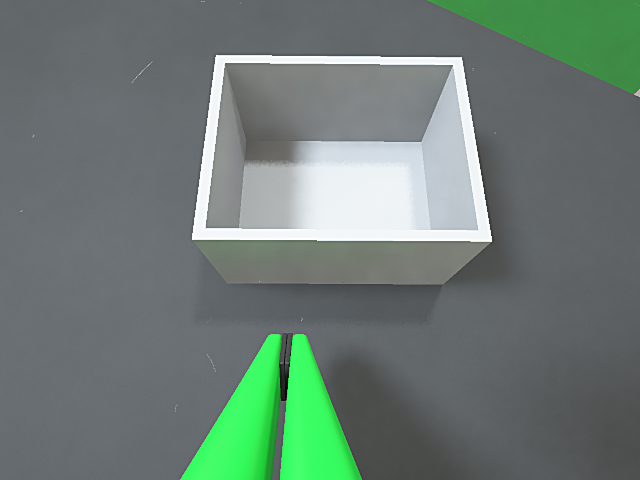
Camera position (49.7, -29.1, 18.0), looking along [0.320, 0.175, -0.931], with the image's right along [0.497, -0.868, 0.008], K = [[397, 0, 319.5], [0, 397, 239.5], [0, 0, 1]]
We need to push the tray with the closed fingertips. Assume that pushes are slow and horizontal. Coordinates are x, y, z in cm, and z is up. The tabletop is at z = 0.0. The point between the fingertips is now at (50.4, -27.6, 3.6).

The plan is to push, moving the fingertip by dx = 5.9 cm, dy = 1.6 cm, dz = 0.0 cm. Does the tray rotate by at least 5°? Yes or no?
No
